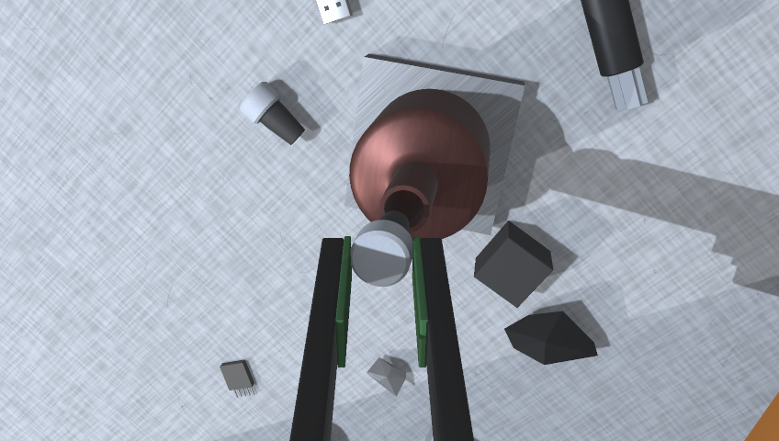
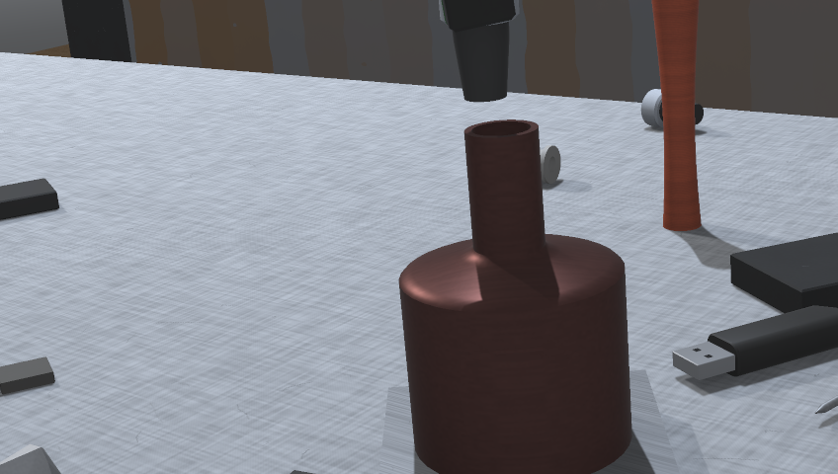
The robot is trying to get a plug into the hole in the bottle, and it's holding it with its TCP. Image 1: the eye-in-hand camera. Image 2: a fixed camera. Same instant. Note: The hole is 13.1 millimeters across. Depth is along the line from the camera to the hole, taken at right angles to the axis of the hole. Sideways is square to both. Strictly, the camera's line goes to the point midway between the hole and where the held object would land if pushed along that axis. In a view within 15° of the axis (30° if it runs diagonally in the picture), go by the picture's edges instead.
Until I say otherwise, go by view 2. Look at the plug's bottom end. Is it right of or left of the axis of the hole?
Left
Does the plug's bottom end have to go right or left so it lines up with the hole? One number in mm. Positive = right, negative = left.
2.9
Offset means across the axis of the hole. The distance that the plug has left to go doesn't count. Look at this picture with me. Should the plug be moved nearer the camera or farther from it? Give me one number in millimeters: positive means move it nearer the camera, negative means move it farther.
+1.6 mm
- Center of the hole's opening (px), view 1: (404, 209)
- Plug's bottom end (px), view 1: (394, 224)
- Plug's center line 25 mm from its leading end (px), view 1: (380, 257)
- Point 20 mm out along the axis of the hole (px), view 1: (394, 233)
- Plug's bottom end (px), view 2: (485, 97)
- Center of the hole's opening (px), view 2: (501, 128)
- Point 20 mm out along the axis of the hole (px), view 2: (494, 37)
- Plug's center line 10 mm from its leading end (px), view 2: (482, 52)
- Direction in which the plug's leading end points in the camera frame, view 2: [0.09, 0.95, 0.30]
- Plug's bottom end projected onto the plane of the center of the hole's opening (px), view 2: (487, 127)
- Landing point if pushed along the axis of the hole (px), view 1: (397, 216)
